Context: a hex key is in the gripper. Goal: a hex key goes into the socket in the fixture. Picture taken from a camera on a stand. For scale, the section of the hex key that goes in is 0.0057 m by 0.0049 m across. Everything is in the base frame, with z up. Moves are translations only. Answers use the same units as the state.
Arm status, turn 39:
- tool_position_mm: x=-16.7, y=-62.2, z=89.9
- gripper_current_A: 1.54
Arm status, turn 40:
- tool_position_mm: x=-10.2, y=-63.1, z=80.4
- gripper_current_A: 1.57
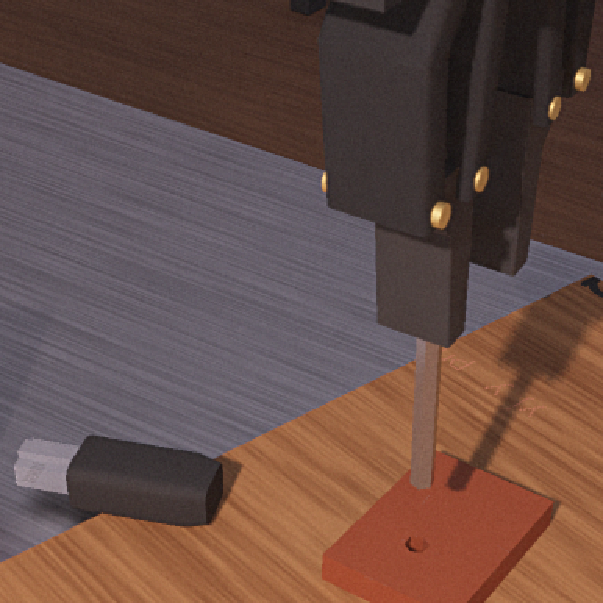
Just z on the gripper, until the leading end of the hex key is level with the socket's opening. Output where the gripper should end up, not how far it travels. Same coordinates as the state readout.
x=-10.2, y=-63.1, z=57.1
